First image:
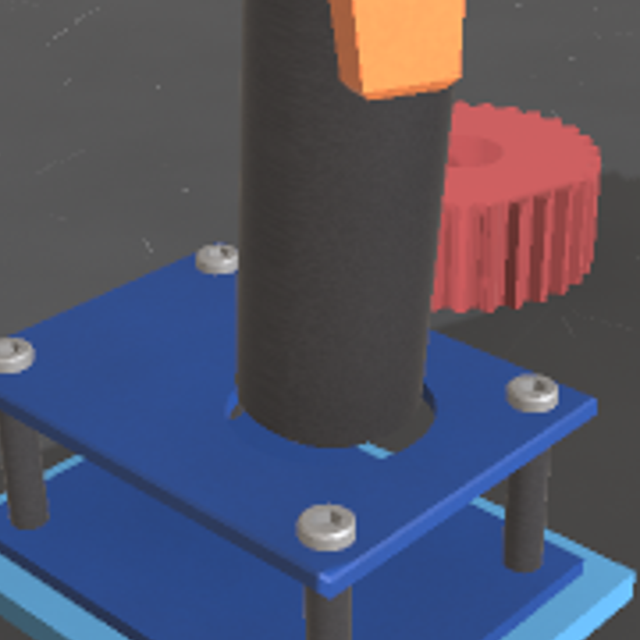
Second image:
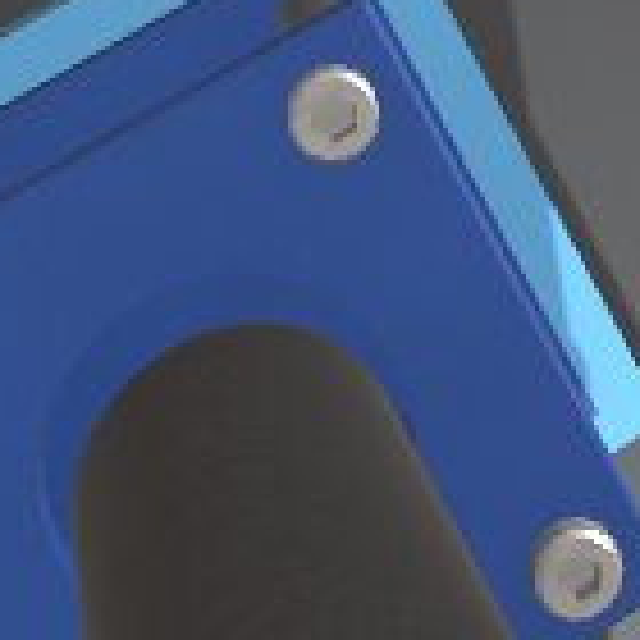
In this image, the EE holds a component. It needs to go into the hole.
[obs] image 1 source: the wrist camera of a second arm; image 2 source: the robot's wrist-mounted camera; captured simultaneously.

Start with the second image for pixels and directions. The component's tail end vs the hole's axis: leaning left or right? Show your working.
Leading end at (236, 478)
10 mm back along its center line: (261, 563)
If it were straight, that would be at (239, 569)
The difference has a component of 22.7 px right
At about 17.15 px/mm, that's 22.7 / 17.15 = 1.3 mm
Its tail end leans asin(1.3 / 10) = 7° that way, so its leading end points left
Final answer: right
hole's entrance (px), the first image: (331, 406)
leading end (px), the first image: (328, 399)
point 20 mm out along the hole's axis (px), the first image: (329, 251)
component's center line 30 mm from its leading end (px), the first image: (342, 173)
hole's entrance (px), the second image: (229, 460)
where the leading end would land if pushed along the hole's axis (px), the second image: (235, 468)
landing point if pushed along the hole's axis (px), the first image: (328, 409)
